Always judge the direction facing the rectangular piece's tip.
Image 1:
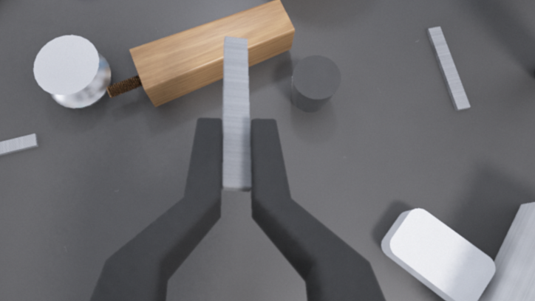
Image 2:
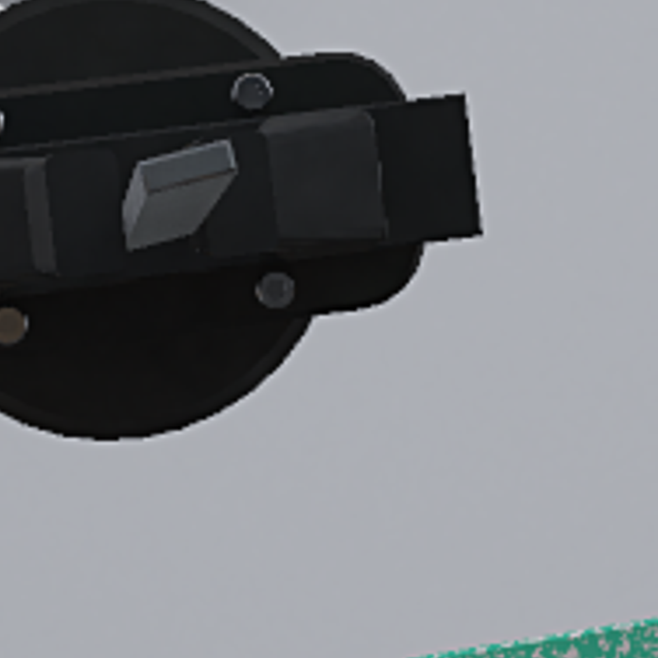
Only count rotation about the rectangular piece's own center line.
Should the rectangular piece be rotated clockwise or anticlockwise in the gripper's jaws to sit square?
Clockwise

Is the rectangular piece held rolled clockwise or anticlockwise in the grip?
Anticlockwise
